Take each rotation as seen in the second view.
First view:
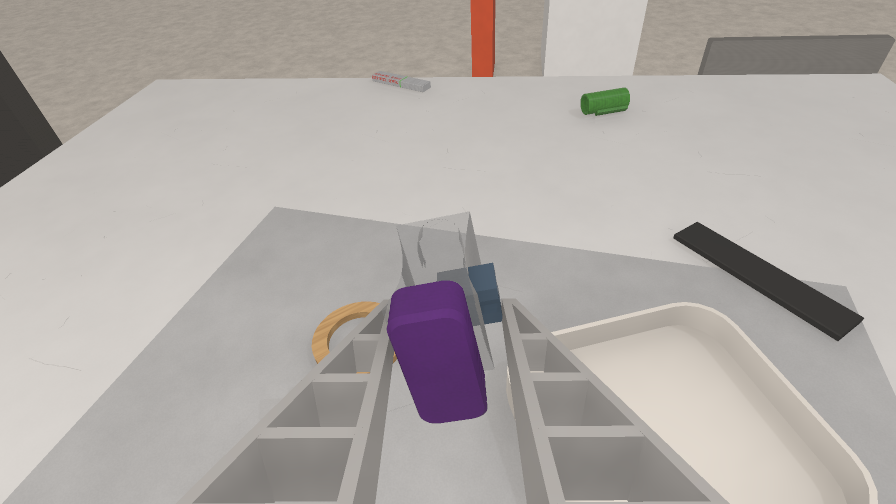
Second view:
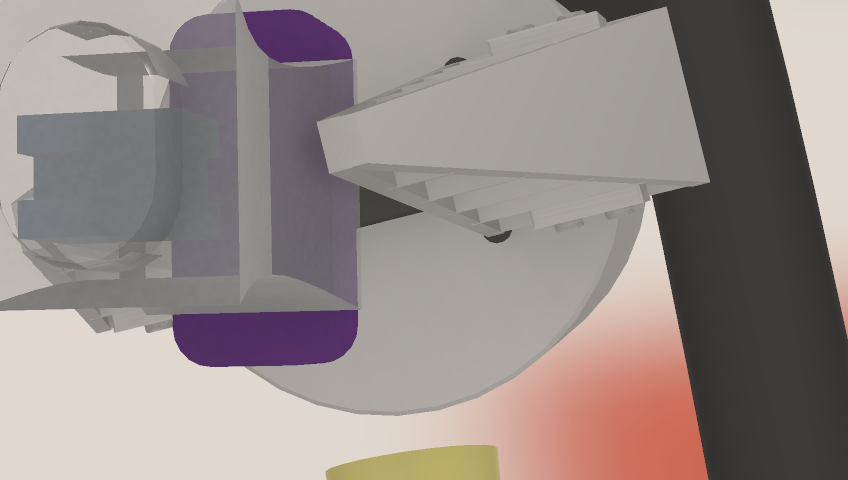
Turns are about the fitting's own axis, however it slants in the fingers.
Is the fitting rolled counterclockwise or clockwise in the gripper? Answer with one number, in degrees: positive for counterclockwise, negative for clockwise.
-11.8

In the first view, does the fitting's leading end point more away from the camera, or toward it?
Away

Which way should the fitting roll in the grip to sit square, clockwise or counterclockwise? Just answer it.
Counterclockwise
